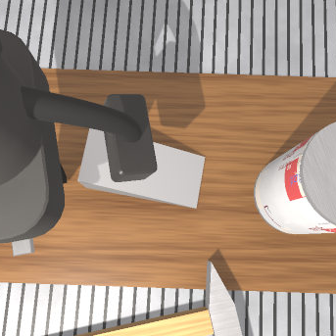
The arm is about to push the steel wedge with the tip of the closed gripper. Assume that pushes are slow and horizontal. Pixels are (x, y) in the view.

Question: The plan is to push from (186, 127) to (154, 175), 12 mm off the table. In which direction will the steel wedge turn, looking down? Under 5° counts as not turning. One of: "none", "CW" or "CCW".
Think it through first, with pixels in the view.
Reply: In the view, it goes mostly down.
The center of mass is at (129, 166).
The push's line passes right of the center of mass.
Pushing down, right of the center of mass, turns it clockwise.
Answer: CW
